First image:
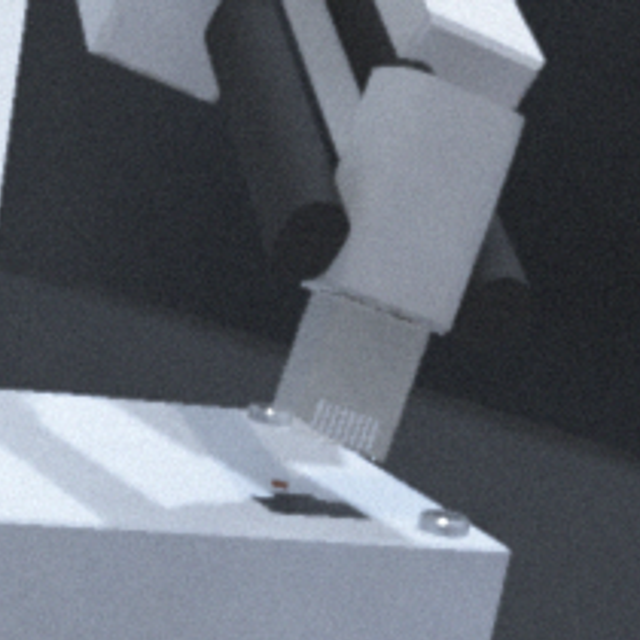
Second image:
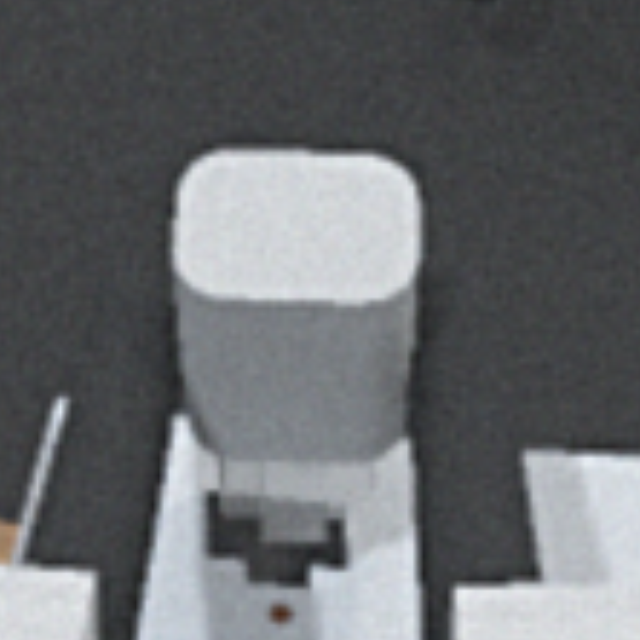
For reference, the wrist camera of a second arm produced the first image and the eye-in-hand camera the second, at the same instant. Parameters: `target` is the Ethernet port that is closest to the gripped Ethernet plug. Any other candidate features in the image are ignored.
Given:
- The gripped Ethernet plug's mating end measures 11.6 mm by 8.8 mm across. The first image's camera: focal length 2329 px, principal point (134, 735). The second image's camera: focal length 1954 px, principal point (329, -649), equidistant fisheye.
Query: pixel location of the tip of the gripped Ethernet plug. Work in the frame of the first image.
(324, 442)
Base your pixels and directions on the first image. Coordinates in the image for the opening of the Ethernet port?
(310, 507)
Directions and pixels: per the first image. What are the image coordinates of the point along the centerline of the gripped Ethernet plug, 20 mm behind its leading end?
(388, 263)
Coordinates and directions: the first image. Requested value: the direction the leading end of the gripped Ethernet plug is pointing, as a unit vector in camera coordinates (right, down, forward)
[-0.33, 0.94, 0.12]
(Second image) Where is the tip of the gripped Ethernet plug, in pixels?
(296, 484)
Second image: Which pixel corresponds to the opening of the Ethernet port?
(276, 530)
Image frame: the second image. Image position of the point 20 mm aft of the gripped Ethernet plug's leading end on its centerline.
(296, 364)
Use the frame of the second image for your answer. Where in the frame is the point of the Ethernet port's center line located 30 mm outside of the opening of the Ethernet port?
(372, 319)
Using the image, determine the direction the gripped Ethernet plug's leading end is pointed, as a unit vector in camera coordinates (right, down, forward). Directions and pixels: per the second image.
[-0.01, 0.87, 0.50]
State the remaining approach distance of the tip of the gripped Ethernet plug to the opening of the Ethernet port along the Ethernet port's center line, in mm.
7 mm
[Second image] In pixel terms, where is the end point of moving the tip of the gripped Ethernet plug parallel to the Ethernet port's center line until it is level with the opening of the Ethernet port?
(275, 530)
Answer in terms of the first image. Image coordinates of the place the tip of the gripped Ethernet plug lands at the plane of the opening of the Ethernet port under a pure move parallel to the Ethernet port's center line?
(312, 507)
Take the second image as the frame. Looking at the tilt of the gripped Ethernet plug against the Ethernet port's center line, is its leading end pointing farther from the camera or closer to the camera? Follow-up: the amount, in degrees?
12° farther
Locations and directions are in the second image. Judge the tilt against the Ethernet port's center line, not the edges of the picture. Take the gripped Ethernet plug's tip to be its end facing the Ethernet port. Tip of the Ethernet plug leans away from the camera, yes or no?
Yes
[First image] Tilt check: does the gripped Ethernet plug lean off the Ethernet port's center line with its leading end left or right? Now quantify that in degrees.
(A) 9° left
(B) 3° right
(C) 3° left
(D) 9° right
A
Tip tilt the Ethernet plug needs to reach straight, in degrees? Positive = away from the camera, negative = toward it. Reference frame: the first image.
+13°
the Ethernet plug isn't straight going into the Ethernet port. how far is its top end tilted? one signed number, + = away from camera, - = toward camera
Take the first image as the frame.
+13°
